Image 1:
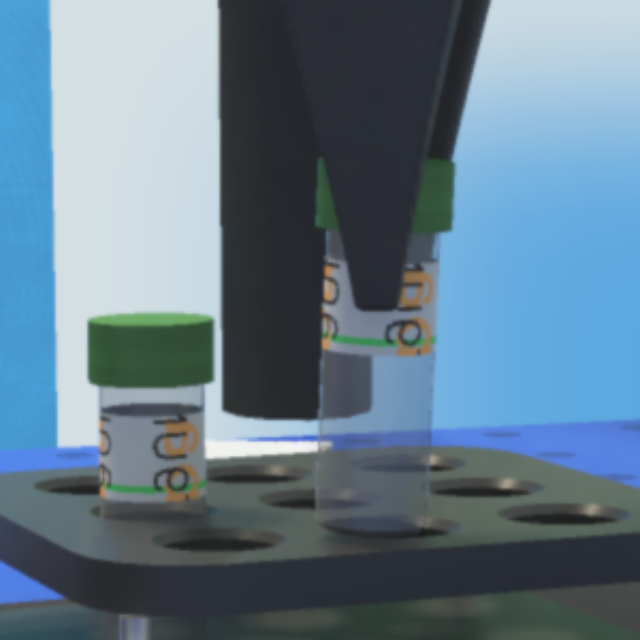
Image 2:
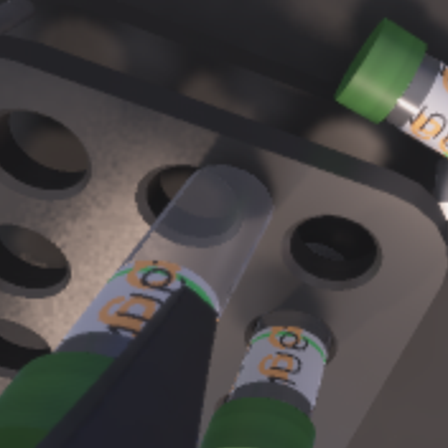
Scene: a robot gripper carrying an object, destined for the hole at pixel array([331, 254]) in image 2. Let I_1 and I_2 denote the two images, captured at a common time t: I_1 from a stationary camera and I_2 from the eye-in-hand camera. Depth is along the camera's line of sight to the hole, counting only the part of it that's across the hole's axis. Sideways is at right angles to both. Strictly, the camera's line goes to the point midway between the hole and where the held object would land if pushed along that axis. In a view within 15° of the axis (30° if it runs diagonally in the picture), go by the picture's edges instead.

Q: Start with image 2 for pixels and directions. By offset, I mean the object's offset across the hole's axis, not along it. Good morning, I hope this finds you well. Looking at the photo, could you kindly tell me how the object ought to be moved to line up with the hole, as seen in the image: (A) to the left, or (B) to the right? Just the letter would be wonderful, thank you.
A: B
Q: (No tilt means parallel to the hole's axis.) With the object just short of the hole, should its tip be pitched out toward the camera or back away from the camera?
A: Out toward the camera
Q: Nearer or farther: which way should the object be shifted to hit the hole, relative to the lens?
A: Farther
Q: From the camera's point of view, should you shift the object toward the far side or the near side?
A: The far side
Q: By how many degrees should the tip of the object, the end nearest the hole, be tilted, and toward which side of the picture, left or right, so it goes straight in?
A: 2.2° to the left
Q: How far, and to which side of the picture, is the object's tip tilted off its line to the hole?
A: 2.2° to the right
